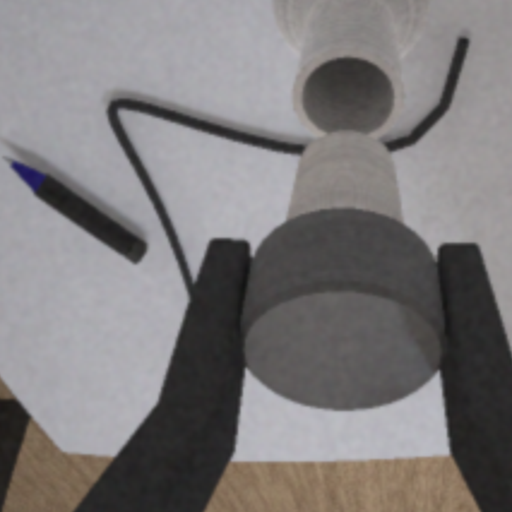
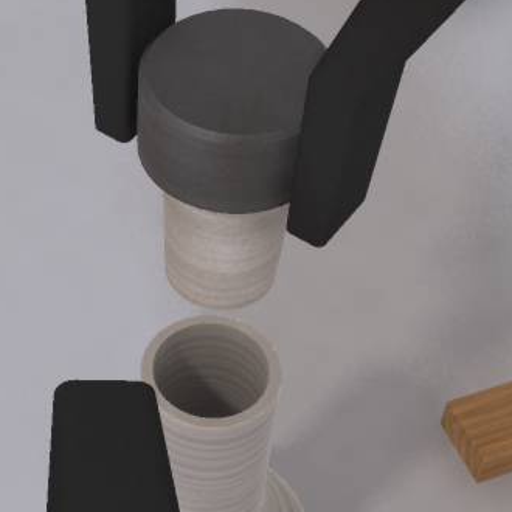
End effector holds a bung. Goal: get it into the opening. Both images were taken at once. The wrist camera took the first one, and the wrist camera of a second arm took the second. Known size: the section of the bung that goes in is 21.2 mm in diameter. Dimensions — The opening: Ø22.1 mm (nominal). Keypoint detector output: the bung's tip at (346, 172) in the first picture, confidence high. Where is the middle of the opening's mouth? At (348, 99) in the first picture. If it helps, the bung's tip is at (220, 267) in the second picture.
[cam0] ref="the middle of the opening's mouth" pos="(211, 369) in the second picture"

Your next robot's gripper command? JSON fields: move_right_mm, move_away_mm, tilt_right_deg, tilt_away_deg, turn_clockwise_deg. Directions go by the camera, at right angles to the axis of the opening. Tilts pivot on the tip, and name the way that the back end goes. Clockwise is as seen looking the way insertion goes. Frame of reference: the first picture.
{"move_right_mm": 0.0, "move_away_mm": 0.1, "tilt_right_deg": 0, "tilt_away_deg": 1, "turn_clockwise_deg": 0}
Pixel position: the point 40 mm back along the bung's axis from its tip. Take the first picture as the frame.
(342, 332)
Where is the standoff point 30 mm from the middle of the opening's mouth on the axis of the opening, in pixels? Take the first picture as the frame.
(346, 173)
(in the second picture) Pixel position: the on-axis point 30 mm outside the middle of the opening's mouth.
(220, 267)
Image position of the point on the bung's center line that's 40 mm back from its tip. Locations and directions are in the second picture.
(236, 93)
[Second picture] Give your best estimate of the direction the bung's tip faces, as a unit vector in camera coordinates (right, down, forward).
[0.01, 0.62, 0.79]
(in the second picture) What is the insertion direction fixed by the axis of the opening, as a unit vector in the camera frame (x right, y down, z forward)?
[0.01, 0.61, 0.79]
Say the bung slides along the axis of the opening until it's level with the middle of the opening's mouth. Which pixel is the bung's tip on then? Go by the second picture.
(211, 369)
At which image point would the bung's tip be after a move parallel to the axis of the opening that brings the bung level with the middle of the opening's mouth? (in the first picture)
(348, 98)
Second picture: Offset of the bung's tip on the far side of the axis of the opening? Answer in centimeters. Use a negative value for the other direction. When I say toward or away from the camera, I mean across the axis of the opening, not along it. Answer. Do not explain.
0.01
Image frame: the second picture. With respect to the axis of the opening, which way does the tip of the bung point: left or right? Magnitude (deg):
0.0°
